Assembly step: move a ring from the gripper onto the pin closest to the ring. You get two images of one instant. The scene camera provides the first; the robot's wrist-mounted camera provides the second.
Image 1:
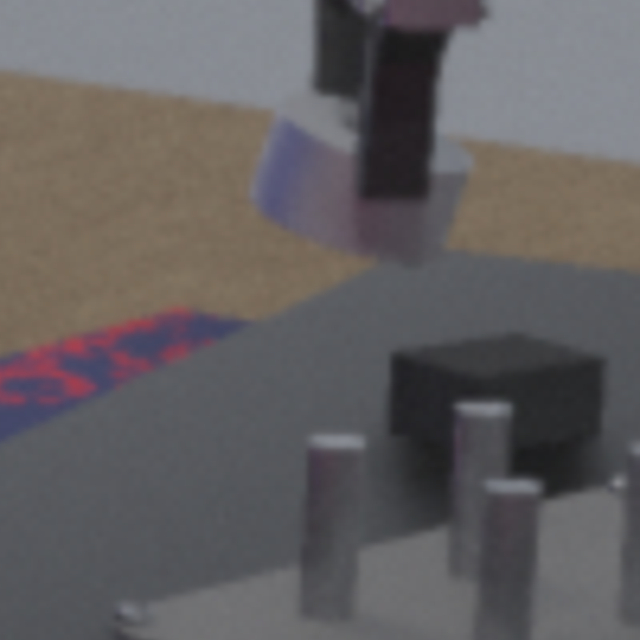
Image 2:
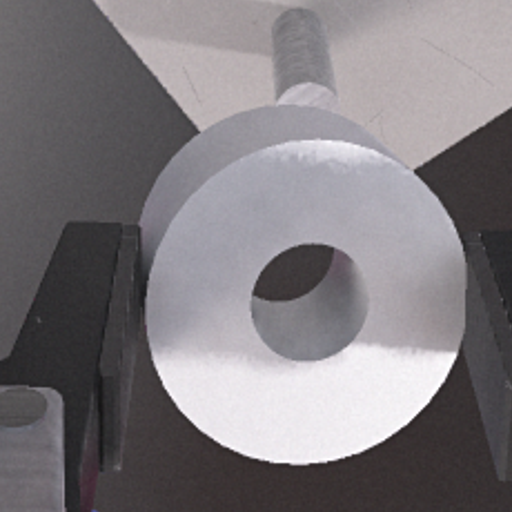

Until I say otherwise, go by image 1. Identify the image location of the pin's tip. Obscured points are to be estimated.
(337, 441)
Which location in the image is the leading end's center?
(346, 223)
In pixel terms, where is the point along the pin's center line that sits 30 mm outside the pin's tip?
(350, 250)
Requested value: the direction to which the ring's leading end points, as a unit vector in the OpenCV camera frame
[-0.32, 0.95, 0.08]
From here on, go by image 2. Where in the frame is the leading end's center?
(281, 249)
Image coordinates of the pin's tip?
(308, 113)
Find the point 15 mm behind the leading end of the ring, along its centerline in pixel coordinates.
(309, 301)
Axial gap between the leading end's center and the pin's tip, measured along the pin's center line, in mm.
33 mm
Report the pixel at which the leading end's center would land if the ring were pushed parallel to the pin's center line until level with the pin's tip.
(274, 112)
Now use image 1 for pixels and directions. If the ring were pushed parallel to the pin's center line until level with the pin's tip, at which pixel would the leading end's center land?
(332, 434)
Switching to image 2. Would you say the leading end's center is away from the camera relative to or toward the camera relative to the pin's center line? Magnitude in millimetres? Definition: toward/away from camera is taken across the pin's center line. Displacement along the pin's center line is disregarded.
0 mm
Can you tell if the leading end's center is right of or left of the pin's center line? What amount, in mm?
left, 5 mm
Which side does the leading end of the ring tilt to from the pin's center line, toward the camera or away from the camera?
away
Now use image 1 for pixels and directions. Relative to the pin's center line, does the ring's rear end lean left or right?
right
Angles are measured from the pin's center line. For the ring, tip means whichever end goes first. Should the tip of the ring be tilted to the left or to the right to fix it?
The tip should be tilted to the right.
